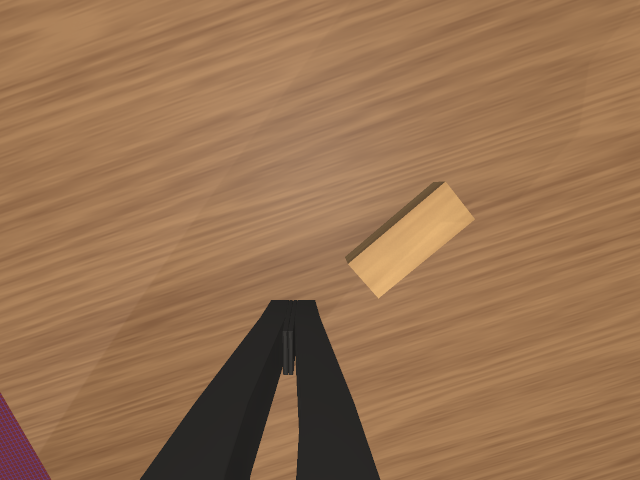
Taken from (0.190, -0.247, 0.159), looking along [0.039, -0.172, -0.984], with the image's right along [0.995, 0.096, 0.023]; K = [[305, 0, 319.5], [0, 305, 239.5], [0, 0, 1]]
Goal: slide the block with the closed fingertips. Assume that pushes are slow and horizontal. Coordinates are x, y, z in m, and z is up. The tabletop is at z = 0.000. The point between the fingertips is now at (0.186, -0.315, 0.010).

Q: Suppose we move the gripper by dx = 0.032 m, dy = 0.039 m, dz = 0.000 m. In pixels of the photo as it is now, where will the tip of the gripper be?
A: (363, 251)

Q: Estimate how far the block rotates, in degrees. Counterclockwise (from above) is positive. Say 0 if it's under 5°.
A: -15

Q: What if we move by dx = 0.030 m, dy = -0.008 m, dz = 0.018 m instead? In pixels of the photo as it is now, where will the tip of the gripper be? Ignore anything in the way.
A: (352, 356)

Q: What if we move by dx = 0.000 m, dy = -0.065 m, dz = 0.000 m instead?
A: (283, 427)
